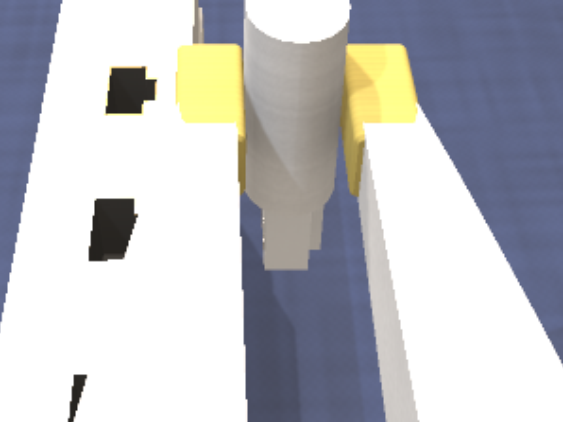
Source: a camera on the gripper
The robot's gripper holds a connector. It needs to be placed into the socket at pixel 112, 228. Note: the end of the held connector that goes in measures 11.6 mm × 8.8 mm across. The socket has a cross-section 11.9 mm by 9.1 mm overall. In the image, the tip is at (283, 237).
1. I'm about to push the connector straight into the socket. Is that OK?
Not yet. Tilt the connector's back end 2.6° to the left, pivoting on its tip. Move the connector 27.4 mm to the left and 8.3 mm further from the camera. Then push it straight in.
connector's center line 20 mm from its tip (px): (288, 149)
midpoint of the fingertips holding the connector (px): (290, 72)
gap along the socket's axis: 4.8 mm
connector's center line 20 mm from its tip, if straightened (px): (282, 149)
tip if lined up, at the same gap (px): (109, 209)
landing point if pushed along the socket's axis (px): (283, 256)
